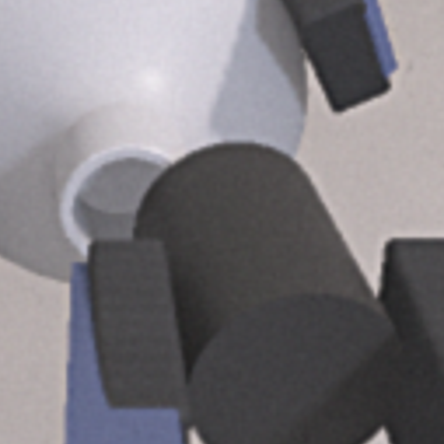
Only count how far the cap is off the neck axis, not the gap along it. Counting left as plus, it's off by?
-8.0 mm
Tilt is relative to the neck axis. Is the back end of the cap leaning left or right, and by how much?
Right, 4°
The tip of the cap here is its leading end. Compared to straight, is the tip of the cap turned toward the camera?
Yes
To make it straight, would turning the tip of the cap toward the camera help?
No
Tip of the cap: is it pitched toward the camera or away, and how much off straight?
Toward, 5°
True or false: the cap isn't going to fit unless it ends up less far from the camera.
True
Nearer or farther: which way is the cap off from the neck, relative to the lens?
Farther
